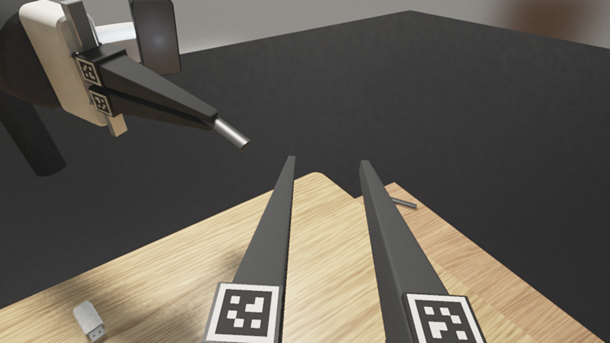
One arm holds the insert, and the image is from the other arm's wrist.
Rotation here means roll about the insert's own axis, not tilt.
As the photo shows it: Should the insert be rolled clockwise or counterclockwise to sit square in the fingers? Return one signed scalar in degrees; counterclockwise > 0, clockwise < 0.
-19

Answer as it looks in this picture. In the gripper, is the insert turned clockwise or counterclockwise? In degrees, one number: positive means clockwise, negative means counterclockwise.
-19

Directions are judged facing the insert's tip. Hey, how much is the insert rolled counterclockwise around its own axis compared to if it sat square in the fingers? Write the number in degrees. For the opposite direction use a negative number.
+19
